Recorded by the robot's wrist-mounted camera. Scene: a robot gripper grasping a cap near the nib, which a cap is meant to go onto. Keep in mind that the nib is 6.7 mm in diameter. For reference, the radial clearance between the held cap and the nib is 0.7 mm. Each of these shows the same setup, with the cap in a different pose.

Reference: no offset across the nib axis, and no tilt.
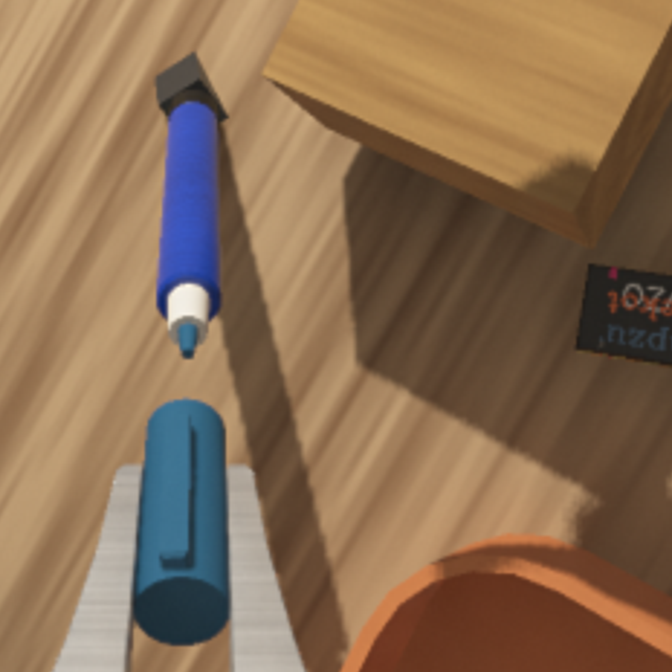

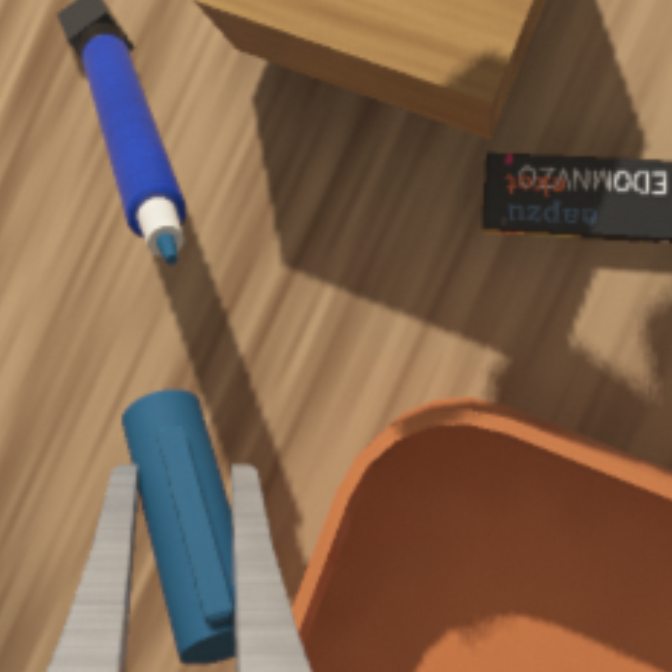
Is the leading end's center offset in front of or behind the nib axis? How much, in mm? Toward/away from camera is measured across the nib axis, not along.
In front, 2 mm

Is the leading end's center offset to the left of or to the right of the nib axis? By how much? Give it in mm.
Left, 8 mm
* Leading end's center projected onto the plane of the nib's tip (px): (122, 263)
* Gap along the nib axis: 37 mm

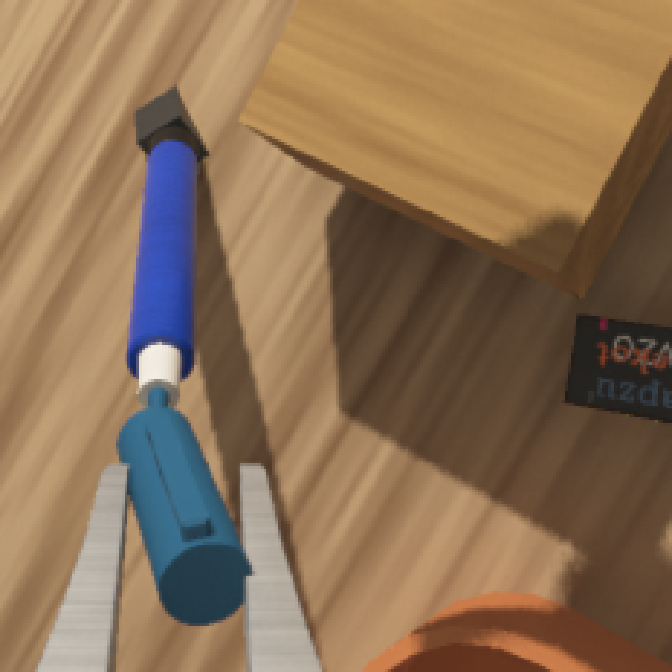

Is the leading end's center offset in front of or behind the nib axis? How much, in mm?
In front, 3 mm
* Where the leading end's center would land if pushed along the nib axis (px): (157, 404)
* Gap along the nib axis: 8 mm
